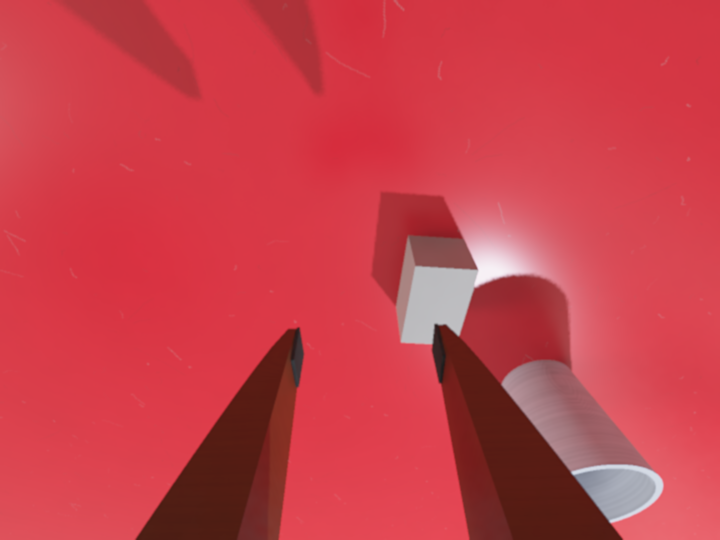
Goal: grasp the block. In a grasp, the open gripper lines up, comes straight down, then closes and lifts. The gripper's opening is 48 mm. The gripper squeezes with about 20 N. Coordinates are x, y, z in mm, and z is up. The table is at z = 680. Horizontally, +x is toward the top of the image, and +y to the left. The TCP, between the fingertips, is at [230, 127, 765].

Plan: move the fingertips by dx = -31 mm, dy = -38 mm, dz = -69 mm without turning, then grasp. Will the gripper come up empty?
No.

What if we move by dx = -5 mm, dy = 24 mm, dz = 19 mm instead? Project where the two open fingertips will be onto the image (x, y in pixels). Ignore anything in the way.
[223, 390] and [367, 386]

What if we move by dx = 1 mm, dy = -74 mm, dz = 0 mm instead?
[502, 337] and [634, 333]
